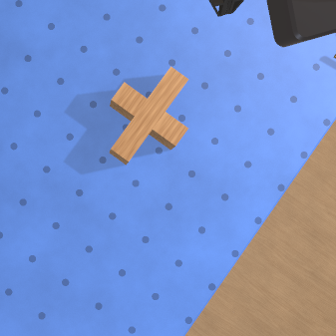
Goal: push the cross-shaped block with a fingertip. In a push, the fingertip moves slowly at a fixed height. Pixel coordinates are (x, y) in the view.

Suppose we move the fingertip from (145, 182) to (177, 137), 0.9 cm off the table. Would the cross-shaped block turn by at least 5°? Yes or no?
Yes
